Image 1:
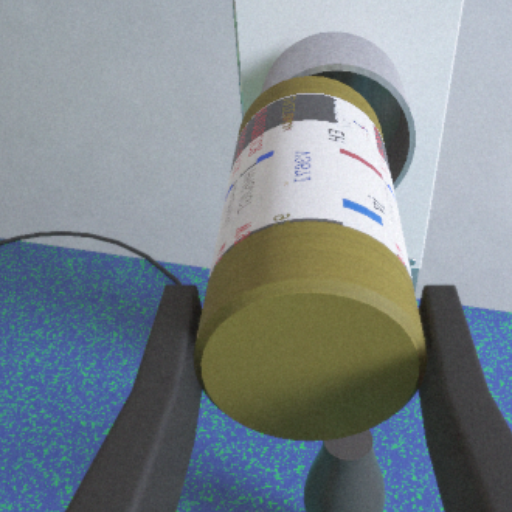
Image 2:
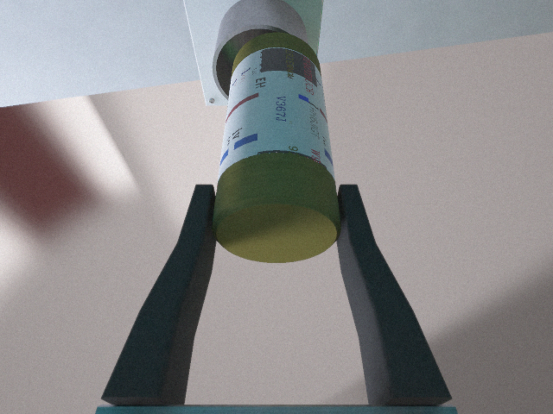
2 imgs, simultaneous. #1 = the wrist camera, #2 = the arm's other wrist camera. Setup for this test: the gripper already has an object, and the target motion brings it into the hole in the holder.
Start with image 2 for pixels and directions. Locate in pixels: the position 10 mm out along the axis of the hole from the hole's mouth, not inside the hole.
(261, 84)
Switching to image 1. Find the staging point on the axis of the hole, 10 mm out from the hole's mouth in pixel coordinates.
(335, 160)
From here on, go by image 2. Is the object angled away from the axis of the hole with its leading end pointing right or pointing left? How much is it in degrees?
0°
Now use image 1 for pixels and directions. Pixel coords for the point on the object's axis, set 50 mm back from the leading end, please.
(310, 223)
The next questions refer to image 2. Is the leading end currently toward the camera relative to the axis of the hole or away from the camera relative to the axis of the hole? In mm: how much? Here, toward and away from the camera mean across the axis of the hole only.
Toward, 0.4 mm
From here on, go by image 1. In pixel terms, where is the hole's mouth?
(334, 147)
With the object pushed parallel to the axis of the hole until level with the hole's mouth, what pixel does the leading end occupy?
(310, 147)
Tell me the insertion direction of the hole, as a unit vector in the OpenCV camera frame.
[0.00, -0.68, 0.73]
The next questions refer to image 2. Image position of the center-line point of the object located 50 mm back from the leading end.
(276, 132)
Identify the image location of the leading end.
(276, 74)
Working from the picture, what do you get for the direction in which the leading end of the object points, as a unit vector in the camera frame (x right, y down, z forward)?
[0.00, -0.82, 0.57]
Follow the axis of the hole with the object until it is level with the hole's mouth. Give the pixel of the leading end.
(276, 74)
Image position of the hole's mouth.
(261, 74)
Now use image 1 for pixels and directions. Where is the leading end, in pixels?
(310, 147)
